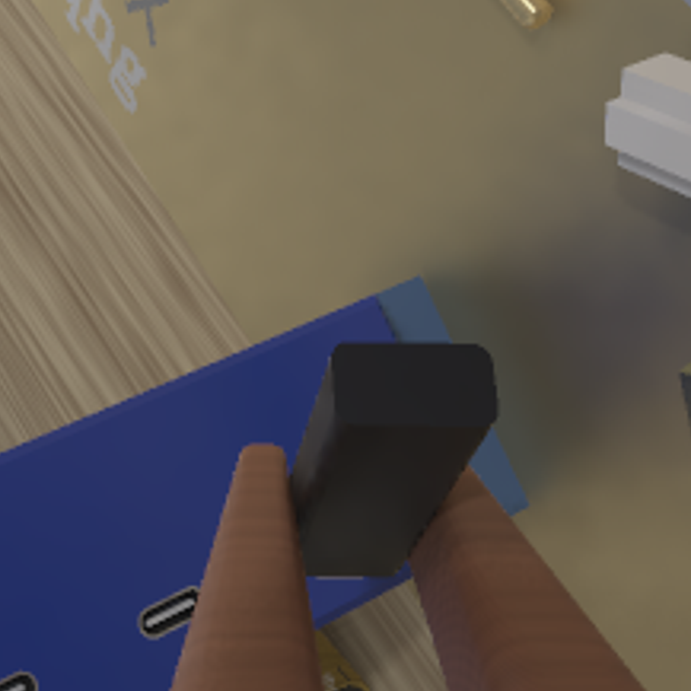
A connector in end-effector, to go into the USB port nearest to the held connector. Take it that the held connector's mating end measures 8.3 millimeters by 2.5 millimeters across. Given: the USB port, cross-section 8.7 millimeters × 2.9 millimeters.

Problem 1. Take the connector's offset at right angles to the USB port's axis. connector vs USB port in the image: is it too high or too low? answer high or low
high

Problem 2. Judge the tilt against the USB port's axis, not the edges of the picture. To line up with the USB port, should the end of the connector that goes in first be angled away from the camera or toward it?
toward

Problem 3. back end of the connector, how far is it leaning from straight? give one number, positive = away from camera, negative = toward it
-17°

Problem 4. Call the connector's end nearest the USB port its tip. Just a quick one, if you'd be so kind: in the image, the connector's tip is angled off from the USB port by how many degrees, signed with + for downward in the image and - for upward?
+13°

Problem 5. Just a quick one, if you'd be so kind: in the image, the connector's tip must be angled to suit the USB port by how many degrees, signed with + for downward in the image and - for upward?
-13°

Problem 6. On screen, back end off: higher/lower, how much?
Higher, 13°

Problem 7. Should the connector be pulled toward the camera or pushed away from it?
pushed

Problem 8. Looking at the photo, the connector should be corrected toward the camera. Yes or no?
No

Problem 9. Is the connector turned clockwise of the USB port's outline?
Yes.

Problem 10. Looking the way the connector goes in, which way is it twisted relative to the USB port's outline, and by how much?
Clockwise, 27°

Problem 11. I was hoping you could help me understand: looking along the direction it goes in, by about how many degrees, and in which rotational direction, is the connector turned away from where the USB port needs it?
27° clockwise
